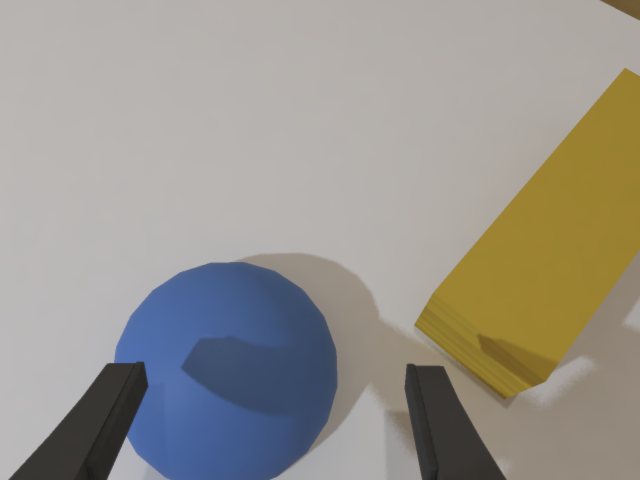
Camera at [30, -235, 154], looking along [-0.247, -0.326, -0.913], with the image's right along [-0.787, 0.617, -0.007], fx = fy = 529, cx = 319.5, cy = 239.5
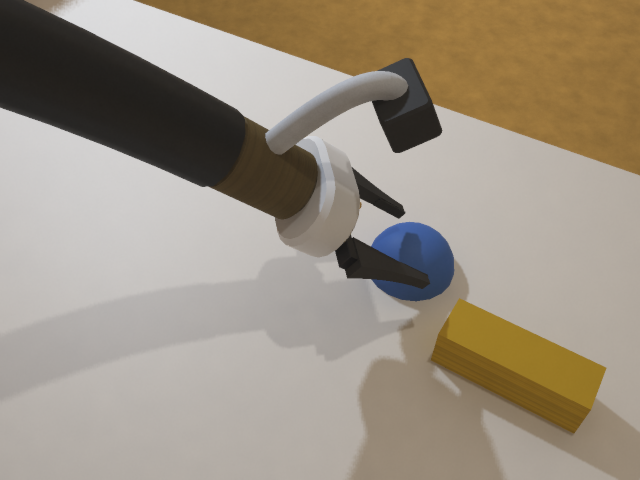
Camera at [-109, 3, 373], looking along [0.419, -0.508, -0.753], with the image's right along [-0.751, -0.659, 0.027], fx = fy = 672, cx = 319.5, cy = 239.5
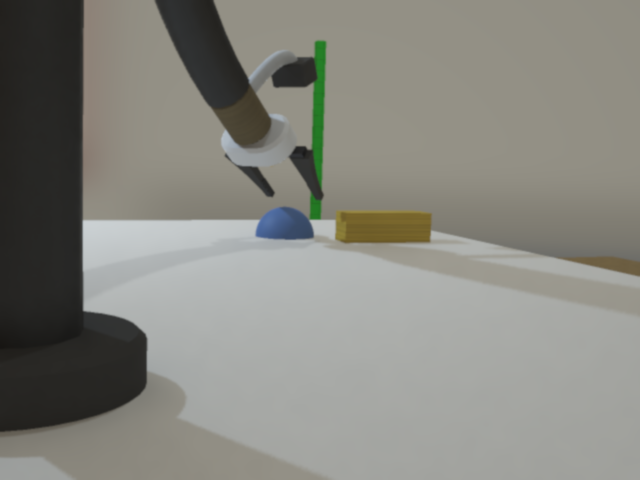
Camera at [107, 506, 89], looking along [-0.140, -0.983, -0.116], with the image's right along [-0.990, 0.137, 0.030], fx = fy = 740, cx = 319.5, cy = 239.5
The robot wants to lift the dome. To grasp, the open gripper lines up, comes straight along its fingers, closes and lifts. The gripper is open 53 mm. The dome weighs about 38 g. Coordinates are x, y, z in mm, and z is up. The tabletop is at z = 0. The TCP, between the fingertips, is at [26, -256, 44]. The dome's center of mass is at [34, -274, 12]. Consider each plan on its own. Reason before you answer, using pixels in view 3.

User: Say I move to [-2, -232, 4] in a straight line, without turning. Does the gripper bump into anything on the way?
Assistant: Path of the gripper's tip: [295, 196] to [324, 237]
Height above the table: 44 mm to 4 mm
After 16 mm, a finger hits the dome at [280, 209].
Answer: Yes.

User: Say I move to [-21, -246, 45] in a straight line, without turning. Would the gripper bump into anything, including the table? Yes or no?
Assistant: Path of the gripper's tip: [295, 196] to [341, 197]
Height above the table: 44 mm to 45 mm
Nothing is in the way.
Answer: No
